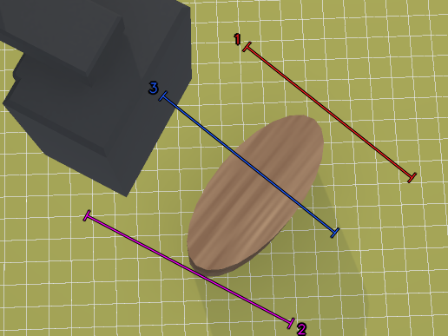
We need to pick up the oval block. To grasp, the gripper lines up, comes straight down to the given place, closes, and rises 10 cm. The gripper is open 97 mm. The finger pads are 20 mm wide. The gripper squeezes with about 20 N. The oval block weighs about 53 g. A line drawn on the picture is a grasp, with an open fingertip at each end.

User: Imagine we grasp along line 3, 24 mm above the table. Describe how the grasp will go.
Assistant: It's held firmly, and lifts cleanly.
